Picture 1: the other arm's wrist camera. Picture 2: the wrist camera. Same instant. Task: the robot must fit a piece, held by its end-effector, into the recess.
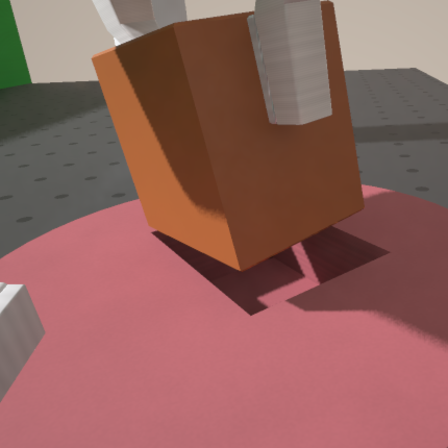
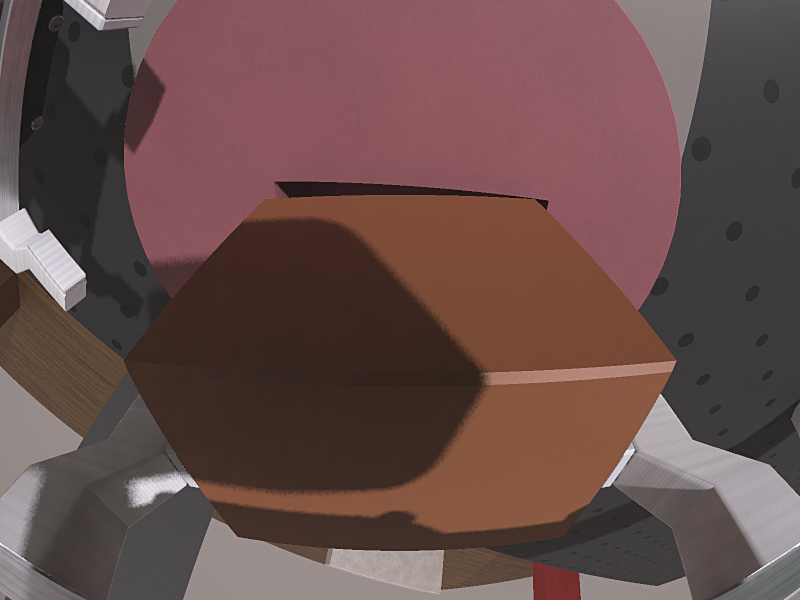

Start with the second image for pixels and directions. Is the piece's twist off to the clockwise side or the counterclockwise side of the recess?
counterclockwise
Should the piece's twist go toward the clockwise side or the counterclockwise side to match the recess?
clockwise
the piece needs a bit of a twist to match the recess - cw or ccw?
cw
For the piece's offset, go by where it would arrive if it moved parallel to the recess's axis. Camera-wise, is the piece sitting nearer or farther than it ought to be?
nearer
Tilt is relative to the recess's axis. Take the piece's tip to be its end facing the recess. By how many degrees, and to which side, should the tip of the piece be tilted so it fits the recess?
6° to the right
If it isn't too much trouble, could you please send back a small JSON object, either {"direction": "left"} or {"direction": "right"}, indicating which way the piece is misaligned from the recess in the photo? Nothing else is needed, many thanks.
{"direction": "left"}
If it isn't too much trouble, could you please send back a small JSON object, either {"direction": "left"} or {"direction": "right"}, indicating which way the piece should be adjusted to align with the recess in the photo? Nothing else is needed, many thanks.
{"direction": "right"}
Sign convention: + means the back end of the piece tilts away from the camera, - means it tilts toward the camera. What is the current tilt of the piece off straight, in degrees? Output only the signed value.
-6
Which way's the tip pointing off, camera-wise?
Away from the camera.
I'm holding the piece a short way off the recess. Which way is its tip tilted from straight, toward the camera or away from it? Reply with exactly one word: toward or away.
away
